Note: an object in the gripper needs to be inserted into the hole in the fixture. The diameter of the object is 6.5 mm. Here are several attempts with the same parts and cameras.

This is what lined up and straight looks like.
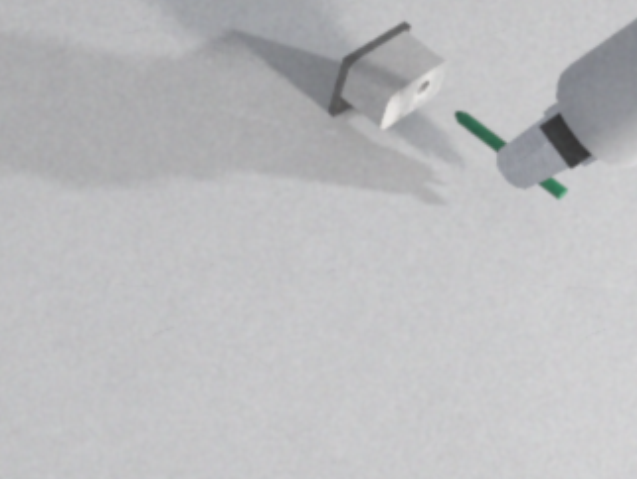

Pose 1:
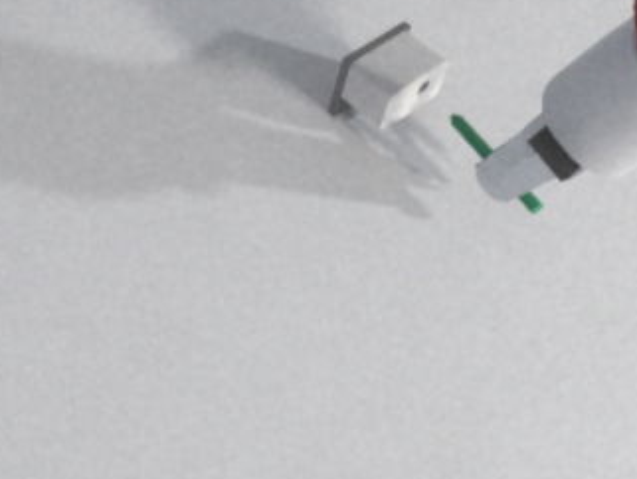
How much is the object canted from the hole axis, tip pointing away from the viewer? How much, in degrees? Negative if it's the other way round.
+7.9
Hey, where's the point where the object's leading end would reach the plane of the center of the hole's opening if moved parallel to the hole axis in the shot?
[420, 91]
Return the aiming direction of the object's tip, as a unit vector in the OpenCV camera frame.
[-0.43, -0.73, 0.54]
